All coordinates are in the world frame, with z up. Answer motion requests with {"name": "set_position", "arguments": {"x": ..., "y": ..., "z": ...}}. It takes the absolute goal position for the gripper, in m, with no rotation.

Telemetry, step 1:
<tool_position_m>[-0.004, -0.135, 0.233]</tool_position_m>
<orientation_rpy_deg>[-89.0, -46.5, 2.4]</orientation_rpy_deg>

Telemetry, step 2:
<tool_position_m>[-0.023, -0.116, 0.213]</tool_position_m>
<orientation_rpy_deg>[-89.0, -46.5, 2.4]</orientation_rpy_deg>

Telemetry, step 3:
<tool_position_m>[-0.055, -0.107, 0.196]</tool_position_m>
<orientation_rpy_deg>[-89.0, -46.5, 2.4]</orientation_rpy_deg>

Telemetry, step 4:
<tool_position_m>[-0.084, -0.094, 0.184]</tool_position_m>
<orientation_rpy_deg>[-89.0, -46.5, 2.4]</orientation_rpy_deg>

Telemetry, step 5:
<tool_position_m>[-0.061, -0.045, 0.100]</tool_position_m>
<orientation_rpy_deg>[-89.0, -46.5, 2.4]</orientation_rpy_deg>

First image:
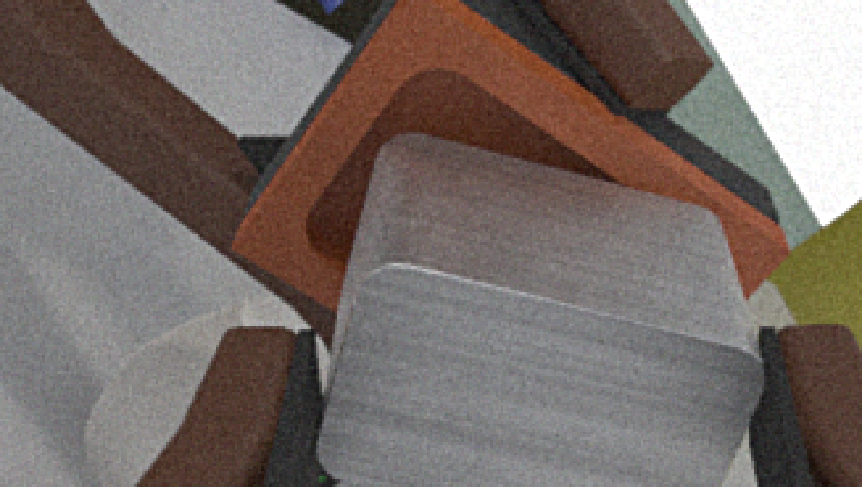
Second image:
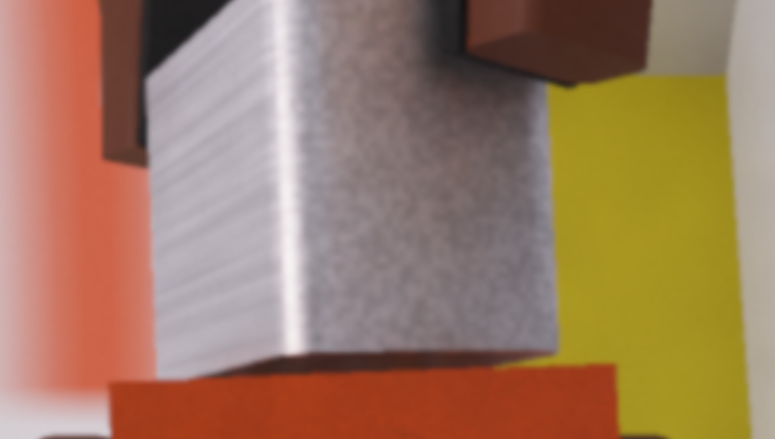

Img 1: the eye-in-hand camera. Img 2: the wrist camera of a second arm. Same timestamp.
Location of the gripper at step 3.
[-0.055, -0.107, 0.196]
